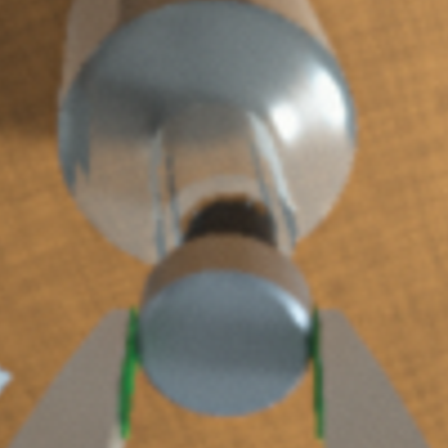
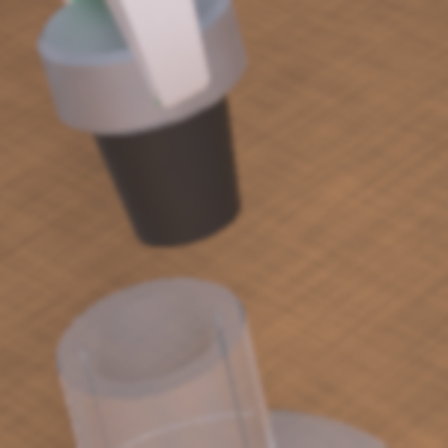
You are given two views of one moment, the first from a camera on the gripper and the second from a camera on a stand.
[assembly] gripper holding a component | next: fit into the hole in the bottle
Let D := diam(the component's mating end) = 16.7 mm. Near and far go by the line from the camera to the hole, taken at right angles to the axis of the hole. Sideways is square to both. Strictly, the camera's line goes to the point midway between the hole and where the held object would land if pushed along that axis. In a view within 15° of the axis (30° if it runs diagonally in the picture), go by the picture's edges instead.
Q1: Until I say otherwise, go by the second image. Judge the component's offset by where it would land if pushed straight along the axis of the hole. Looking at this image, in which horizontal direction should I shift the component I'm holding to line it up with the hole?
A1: To the left.
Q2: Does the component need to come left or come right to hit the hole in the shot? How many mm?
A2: Left, 8 mm
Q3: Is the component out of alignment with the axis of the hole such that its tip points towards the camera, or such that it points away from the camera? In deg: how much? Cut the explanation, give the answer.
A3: towards, 7°
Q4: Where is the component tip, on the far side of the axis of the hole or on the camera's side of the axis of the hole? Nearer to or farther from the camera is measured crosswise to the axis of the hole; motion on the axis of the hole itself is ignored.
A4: far side
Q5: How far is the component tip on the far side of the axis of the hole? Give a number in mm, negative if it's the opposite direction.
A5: 3
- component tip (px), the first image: (229, 237)
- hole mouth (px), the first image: (226, 237)
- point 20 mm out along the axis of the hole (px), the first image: (238, 304)
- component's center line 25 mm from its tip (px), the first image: (224, 332)
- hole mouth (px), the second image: (151, 337)
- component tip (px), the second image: (188, 219)
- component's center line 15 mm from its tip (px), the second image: (160, 114)
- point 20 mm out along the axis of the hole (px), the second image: (120, 208)
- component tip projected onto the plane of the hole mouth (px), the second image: (209, 307)
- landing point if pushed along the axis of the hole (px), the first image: (221, 195)
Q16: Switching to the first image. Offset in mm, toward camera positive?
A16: 8 mm
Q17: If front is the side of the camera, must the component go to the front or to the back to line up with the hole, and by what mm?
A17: To the back, 8 mm.
